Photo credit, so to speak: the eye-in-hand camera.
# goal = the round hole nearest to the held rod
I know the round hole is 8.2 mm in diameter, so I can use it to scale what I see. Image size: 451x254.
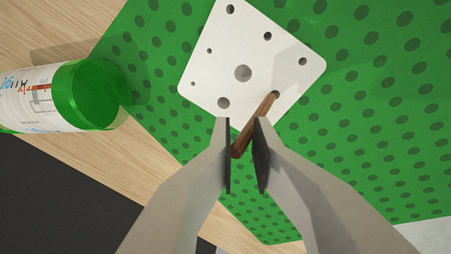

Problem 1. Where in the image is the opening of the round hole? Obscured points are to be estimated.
(274, 94)
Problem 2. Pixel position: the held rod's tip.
(271, 97)
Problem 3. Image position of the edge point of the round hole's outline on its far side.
(275, 99)
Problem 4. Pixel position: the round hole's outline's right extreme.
(280, 94)
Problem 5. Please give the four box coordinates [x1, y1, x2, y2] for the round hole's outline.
[269, 89, 280, 99]
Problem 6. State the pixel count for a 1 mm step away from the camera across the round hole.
1.2
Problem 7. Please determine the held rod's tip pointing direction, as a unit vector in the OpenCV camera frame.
[0.44, -0.52, 0.73]
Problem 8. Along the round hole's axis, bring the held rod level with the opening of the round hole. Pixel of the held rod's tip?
(271, 96)
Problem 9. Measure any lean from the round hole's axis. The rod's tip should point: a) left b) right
a
